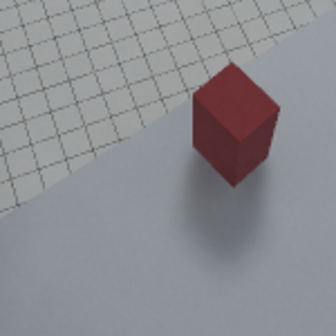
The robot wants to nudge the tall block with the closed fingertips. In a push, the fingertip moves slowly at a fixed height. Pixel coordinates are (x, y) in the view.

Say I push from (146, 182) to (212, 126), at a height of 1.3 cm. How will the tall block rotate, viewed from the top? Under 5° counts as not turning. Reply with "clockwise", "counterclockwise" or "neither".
clockwise
